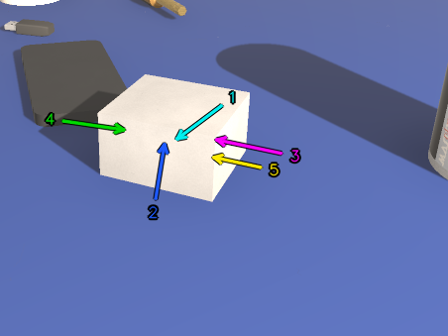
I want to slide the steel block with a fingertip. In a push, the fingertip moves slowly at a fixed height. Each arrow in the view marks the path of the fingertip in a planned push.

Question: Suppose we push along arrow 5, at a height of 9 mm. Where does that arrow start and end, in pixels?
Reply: From [260, 167] to [214, 157]

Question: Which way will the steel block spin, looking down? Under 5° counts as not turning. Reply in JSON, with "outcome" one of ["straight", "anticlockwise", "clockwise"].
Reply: {"outcome": "straight"}
